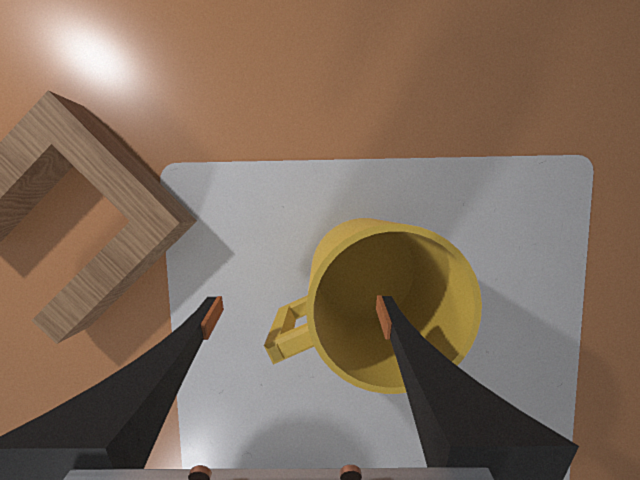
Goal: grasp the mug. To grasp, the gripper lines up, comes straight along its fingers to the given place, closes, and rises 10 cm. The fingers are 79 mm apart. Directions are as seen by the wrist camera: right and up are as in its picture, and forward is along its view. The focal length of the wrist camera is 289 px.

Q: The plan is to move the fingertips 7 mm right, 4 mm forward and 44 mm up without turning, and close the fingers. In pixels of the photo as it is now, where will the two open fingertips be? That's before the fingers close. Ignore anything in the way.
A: (239, 218) and (388, 217)

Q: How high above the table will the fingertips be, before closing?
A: 75 mm

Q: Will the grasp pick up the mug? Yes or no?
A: No
